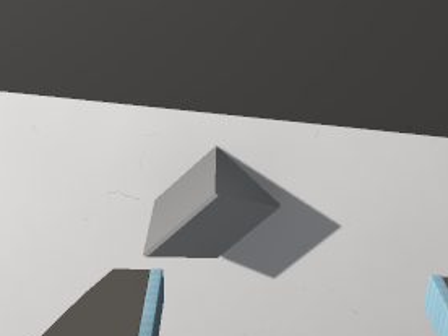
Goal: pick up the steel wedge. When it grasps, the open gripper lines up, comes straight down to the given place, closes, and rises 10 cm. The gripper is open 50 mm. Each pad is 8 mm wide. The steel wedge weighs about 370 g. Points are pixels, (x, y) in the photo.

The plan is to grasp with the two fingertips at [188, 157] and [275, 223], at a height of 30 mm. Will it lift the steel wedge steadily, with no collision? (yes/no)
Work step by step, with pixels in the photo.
Way in: clear.
The fingers overlap it by 15 mm from their tips.
Width at the pads: 16 mm
Once gripped, the pads press on it about 25° from head-on.
Weight: about 370 g
Center of mass: [207, 210], 23 mm horizontally from the middle of where it's gripped
That's more twist than the pads can resist.
Answer: no
